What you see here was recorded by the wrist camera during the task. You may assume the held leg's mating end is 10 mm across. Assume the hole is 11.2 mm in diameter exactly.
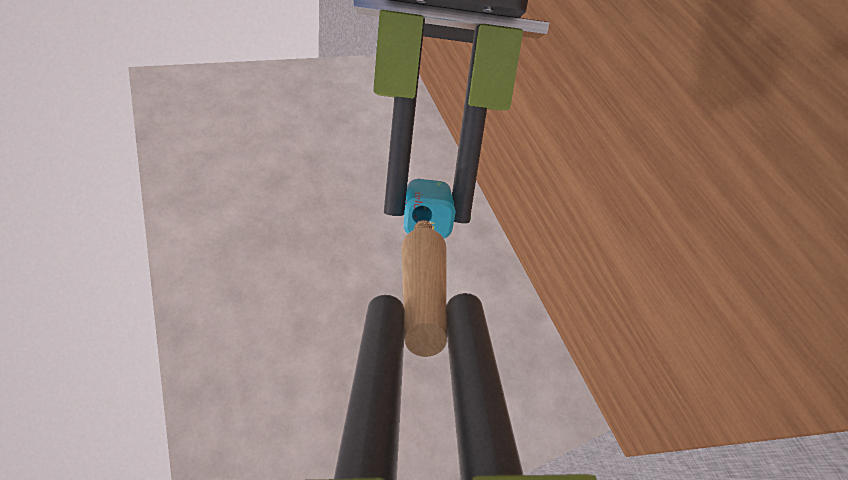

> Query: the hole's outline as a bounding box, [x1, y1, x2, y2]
[411, 205, 432, 224]

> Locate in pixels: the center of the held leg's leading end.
(423, 229)

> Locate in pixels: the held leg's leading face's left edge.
(414, 229)

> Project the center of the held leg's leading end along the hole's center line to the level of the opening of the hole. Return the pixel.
(423, 215)

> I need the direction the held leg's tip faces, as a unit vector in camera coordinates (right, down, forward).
[-0.01, -0.42, 0.91]

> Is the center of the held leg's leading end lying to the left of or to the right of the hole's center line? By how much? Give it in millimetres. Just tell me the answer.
0.6 mm right

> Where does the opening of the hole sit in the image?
(422, 215)

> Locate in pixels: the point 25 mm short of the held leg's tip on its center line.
(423, 251)

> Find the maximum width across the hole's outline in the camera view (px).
20

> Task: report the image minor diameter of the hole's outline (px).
19

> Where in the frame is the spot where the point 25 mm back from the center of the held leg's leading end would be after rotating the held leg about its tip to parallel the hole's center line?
(423, 251)

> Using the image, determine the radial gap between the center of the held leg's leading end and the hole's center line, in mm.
0.6
